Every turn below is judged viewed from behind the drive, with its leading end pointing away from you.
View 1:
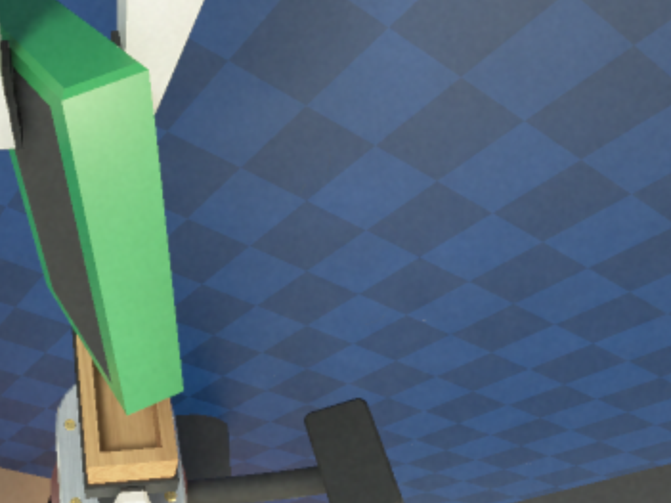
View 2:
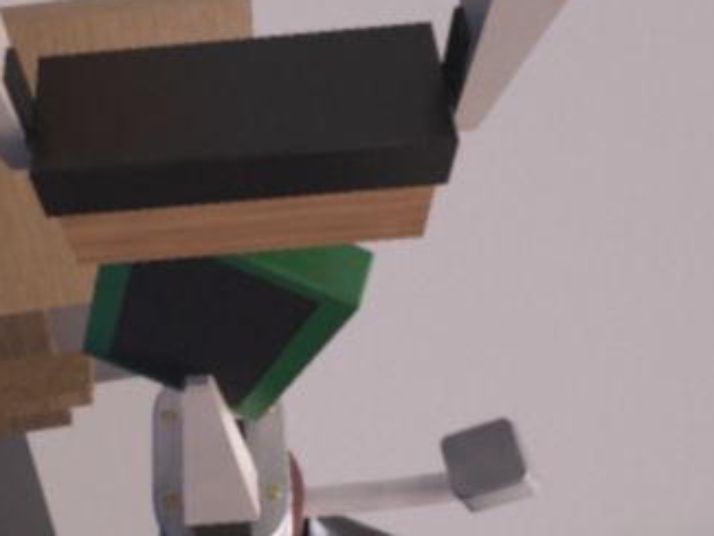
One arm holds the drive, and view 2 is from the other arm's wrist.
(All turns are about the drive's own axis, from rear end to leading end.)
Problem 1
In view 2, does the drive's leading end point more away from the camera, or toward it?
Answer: Toward

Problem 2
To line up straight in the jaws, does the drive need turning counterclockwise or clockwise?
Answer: Clockwise

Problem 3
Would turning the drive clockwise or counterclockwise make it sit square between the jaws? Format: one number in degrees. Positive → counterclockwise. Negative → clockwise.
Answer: -19
